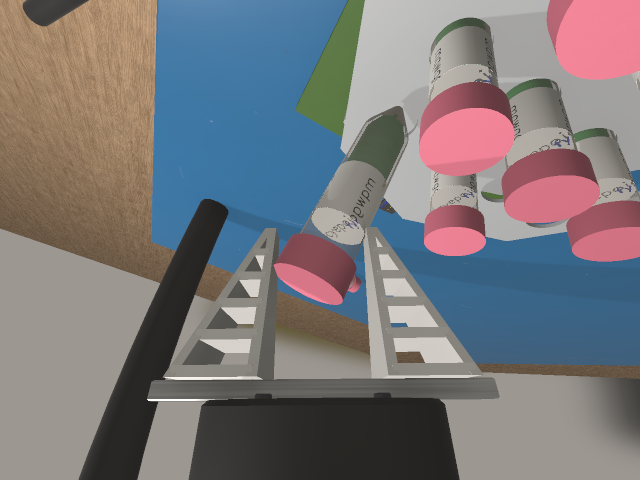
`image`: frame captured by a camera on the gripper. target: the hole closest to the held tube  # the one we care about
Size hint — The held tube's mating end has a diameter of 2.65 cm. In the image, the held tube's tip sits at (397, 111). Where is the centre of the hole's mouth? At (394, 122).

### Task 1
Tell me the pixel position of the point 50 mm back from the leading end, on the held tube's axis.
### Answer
(367, 168)
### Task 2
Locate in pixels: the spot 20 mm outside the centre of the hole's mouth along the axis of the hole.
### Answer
(391, 144)
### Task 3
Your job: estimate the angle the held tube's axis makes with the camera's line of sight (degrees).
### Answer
36.5 degrees
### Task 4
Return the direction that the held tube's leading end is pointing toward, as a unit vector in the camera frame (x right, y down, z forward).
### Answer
[0.43, -0.79, 0.44]
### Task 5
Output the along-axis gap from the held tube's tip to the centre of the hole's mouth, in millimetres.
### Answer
3.0 mm
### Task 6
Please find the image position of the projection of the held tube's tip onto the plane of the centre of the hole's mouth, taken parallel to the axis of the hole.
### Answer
(398, 107)
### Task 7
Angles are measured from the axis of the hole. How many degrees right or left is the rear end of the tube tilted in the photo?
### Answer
13.0° left.
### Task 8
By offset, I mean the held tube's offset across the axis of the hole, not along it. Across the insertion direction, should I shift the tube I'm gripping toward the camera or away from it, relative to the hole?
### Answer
I should shift it away from the camera.
